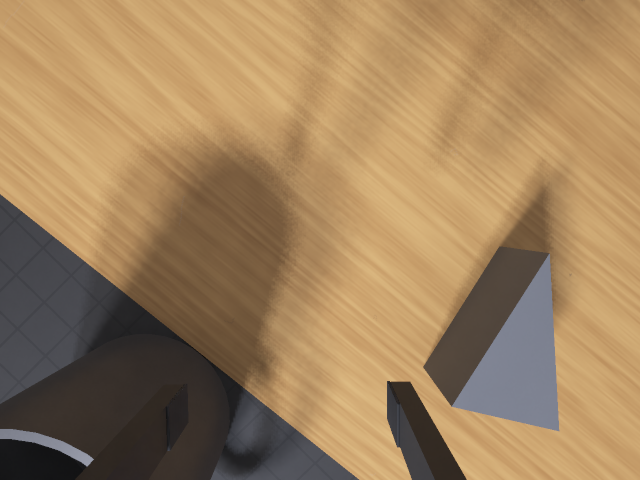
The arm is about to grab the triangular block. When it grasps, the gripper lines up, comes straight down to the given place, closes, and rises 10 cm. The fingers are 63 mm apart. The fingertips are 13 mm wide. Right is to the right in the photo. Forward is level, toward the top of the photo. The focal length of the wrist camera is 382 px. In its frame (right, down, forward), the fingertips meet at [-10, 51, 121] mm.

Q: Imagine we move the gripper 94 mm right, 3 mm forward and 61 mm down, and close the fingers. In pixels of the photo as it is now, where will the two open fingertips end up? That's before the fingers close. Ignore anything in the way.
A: [427, 335] and [558, 333]

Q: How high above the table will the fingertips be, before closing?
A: 21 mm

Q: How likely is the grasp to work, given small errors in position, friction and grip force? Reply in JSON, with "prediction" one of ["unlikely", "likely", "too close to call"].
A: {"prediction": "likely"}

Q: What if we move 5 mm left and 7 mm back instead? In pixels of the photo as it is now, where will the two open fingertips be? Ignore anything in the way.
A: [172, 423] and [371, 421]

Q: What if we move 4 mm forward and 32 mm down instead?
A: [215, 354] and [372, 352]
